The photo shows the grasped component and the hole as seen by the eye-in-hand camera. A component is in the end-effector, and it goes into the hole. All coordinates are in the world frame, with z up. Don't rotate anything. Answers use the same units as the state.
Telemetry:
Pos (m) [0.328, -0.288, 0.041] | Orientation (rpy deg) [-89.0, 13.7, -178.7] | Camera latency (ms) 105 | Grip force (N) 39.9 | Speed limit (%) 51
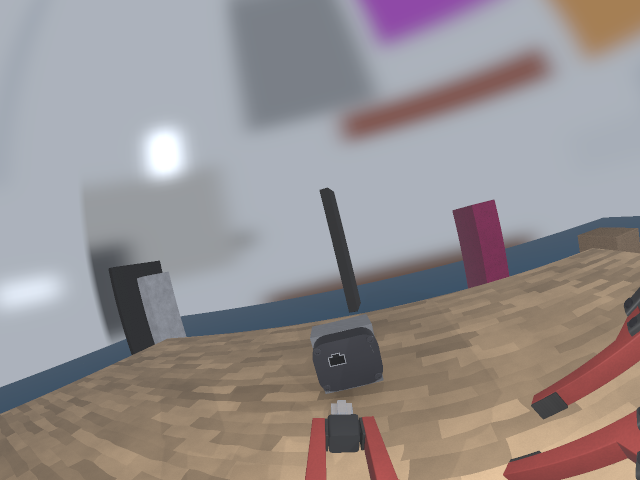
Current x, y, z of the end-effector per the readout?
[0.328, -0.288, 0.041]
